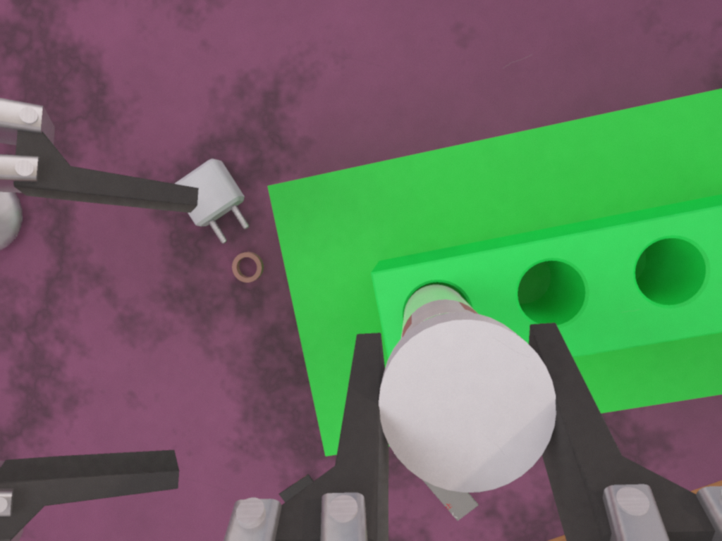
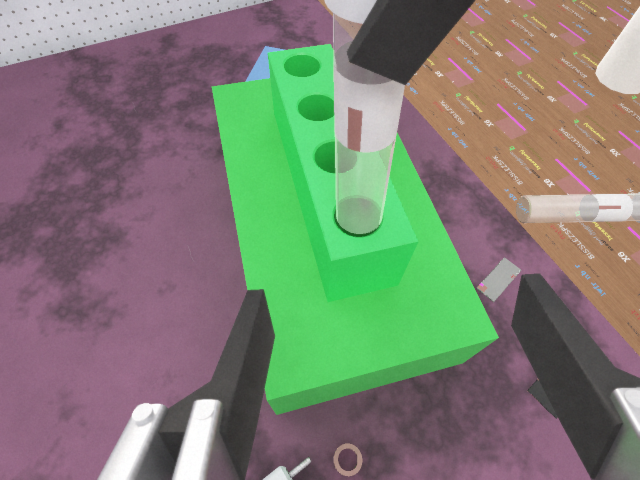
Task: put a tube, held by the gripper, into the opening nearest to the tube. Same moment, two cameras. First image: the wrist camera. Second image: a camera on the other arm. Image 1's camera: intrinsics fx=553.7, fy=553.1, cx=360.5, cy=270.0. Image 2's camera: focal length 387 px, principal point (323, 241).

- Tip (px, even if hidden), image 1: (435, 316)
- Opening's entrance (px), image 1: (437, 314)
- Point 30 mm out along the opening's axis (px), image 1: (441, 328)
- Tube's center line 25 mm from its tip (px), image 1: (438, 324)
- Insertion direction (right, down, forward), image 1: [0.09, -0.10, 0.99]
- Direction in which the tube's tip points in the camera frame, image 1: [0.09, -0.04, 0.99]
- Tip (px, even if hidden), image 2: (359, 215)
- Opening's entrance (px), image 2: (357, 215)
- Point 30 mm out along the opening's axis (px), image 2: (363, 184)
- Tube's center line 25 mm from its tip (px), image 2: (361, 189)
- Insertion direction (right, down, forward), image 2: [-0.02, 0.51, 0.86]
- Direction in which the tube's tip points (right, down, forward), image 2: [0.04, 0.50, 0.86]
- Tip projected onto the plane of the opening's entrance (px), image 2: (358, 216)
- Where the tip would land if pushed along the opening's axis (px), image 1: (435, 315)

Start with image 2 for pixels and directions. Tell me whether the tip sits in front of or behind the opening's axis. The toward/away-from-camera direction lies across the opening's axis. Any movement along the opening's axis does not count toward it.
In front

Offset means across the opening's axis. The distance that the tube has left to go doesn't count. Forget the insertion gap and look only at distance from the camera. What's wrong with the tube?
Too close to the camera.

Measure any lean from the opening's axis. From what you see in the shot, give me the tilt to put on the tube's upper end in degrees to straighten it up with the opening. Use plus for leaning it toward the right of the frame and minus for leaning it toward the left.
3°

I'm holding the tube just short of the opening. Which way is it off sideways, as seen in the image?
Right.

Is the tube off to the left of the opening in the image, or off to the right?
It's off to the right.

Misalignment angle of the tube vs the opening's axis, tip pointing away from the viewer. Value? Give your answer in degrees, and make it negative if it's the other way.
1

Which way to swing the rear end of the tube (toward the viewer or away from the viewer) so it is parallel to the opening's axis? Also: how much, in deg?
1° away

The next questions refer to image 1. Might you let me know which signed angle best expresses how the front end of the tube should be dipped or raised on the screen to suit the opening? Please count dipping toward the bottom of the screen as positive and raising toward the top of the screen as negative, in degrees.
-3°
